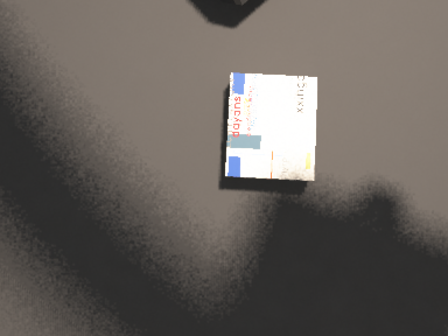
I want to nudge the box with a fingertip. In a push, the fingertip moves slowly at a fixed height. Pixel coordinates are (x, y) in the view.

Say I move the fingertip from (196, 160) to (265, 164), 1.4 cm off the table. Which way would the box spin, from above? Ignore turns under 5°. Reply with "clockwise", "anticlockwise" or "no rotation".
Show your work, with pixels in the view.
In the view, it goes mostly right.
The center of mass is at (270, 128).
The push's line passes below the center of mass.
Pushing right, below the center of mass, turns it counterclockwise.
Answer: anticlockwise
